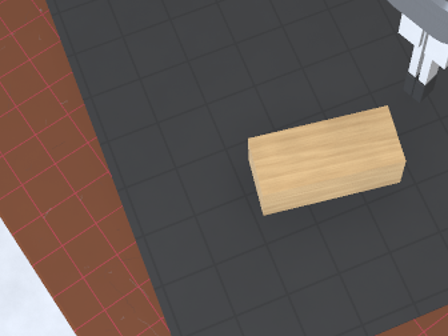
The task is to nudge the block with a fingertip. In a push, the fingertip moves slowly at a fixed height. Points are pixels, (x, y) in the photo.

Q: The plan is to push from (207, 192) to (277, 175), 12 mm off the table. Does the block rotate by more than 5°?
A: No
